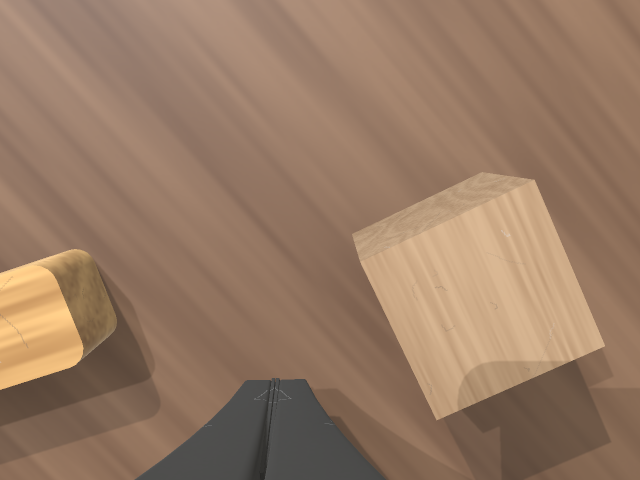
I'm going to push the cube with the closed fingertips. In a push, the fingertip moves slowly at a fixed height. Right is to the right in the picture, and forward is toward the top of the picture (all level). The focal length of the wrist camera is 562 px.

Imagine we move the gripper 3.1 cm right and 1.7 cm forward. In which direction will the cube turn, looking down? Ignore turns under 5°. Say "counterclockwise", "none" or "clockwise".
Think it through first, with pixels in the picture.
The push goes from [277, 400] to [421, 327].
In the picture, it goes mostly right.
The center of mass is at [461, 282]. Projected to the push's height, it's at [456, 277].
The push's line passes below the center of mass.
Pushing right, below the center of mass, turns it counterclockwise.
Answer: counterclockwise
